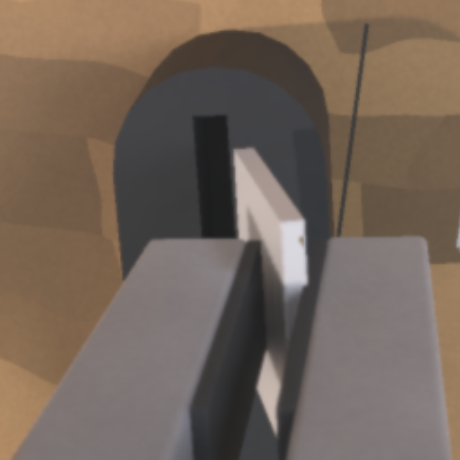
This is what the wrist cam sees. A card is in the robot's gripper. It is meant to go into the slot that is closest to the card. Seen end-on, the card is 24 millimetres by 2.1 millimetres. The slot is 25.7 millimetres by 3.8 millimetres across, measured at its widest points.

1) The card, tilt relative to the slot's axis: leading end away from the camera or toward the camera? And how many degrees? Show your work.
Leading end at (249, 255)
20 mm back along its center line: (277, 311)
If it were straight, that would be at (235, 324)
The difference has a component of 20.4 px toward the camera
At about 9.68 px/mm, that's 20.4 / 9.68 = 2.1 mm
Its back end leans asin(2.1 / 20) = 6° that way, so its leading end points away from the camera
So: 6 degrees away
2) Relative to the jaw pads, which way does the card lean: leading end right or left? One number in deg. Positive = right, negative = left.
-15
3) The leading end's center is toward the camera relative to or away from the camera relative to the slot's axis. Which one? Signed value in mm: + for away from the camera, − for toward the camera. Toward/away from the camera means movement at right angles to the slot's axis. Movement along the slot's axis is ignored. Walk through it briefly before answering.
Leading end at (249, 255), slot at (217, 225)
Gap along the axis ≈ 6.9 mm
Pushed straight in, it lands at (253, 235)
Its miss has a component of 1.6 px away from the camera
Scale that way ≈ 8.33 px/mm
Offset = 1.6 / 8.33 = 0.2 mm
So: 0.2
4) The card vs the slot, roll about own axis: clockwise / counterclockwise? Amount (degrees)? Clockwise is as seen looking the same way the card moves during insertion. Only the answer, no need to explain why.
1 degree clockwise
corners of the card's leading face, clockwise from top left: (233, 149), (253, 147), (264, 358), (245, 360)
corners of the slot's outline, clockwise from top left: (192, 116), (227, 114), (241, 330), (208, 331)
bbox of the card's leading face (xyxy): [233, 147, 264, 360]
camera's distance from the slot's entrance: 16.6 cm
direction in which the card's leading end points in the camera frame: [-0.24, -0.24, 0.94]
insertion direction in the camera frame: [-0.04, -0.30, 0.95]
